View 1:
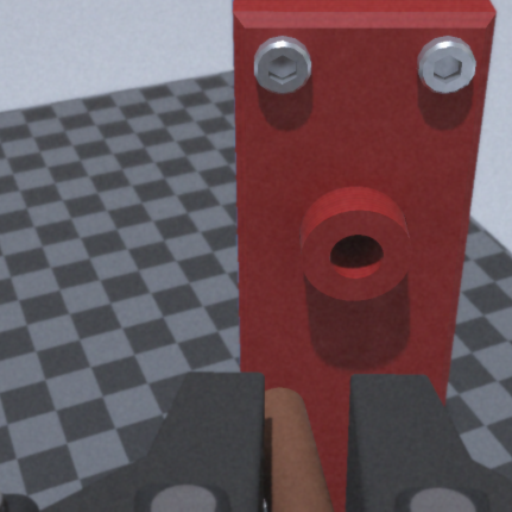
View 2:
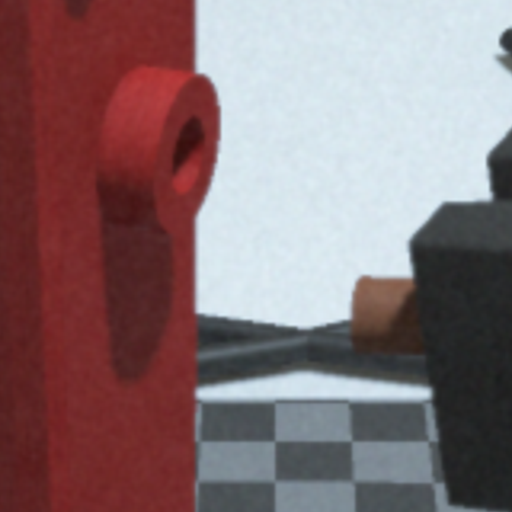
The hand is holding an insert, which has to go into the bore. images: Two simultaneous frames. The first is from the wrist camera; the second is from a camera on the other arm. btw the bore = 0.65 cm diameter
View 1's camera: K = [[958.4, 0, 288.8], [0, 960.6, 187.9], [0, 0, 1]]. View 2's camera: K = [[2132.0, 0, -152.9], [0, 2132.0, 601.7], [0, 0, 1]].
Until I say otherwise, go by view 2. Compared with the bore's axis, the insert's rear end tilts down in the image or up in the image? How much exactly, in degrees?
Up, 10 deg
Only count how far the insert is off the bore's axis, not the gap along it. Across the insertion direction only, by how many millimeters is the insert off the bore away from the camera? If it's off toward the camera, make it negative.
-6 mm
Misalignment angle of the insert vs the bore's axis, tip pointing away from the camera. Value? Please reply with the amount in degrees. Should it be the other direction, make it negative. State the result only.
-3
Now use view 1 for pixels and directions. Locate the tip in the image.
[277, 411]
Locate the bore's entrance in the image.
[356, 256]
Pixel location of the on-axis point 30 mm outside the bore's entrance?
[384, 445]
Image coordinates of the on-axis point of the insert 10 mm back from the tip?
[292, 475]
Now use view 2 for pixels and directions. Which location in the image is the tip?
[359, 314]
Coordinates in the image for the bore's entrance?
[188, 155]
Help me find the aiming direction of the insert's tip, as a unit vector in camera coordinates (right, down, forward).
[-0.89, -0.07, 0.45]
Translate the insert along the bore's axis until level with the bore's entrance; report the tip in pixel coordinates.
[138, 273]
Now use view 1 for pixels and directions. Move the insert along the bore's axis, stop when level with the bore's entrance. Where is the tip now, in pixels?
[274, 299]
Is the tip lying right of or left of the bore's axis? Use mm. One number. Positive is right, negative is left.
-10
